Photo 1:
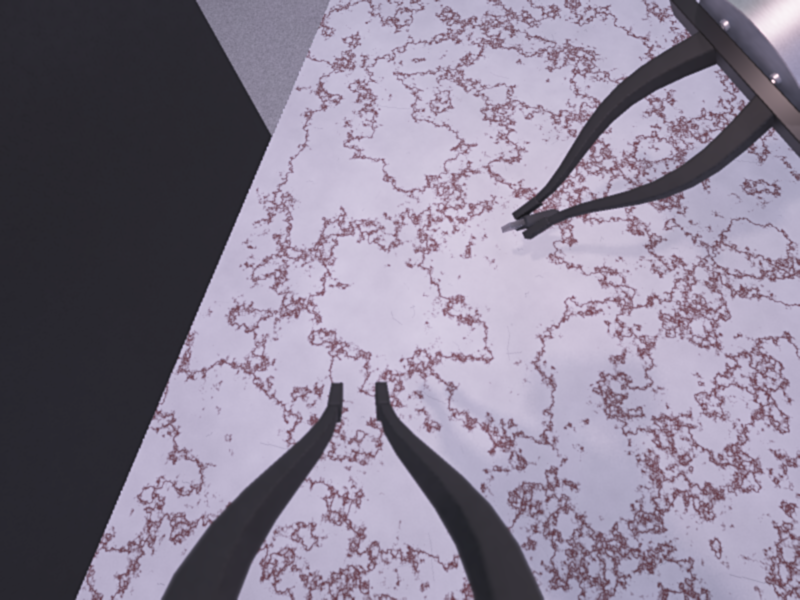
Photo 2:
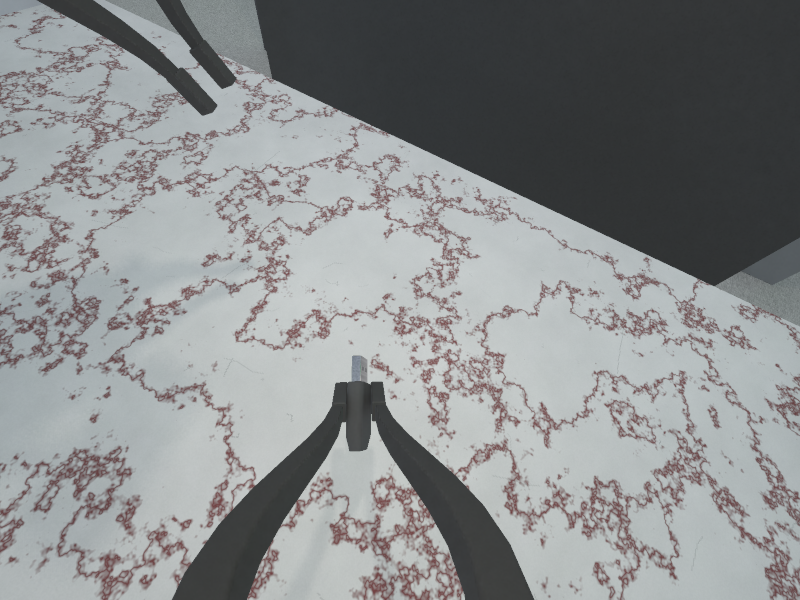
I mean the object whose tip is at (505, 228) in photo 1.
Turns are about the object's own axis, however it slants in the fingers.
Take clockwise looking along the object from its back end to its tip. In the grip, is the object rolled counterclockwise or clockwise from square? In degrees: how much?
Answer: Counterclockwise, 17°
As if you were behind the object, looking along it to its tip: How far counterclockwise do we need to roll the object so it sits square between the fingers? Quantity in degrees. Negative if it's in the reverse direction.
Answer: -17
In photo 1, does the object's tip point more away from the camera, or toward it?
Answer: Toward
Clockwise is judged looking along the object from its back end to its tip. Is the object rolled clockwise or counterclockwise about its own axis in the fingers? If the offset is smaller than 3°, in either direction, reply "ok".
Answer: Counterclockwise
